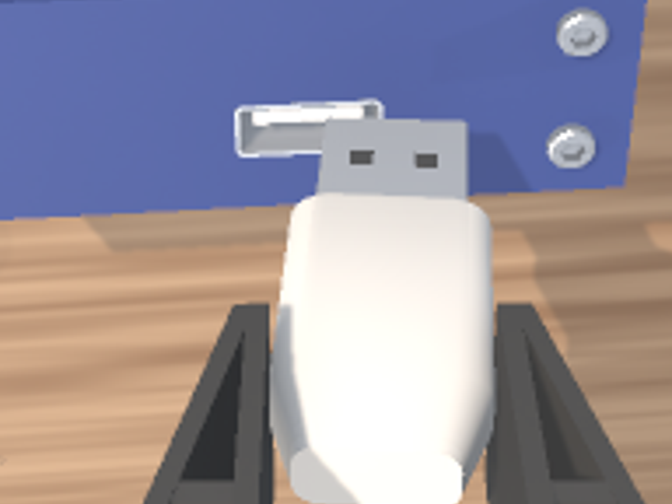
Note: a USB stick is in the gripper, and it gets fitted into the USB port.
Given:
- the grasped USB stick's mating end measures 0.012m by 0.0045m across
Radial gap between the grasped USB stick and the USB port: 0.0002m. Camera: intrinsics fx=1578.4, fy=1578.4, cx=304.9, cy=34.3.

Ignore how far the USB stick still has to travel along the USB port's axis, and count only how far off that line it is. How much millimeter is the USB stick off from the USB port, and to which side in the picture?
7 mm to the right
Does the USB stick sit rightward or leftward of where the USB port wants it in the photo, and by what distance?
Rightward, 7 mm
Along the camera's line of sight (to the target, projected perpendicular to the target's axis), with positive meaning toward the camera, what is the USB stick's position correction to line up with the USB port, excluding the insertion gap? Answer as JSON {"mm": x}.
{"mm": -2}
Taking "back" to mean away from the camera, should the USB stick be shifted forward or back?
back
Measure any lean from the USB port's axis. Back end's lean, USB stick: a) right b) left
b
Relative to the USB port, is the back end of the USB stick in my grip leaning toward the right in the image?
No
